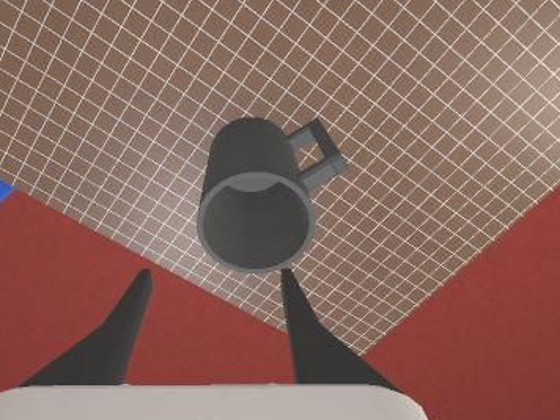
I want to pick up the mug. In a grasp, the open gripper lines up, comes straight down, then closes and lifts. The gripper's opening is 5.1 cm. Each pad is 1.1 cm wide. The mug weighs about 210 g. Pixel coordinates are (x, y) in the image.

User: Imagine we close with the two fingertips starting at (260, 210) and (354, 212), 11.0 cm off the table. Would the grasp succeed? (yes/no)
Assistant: no
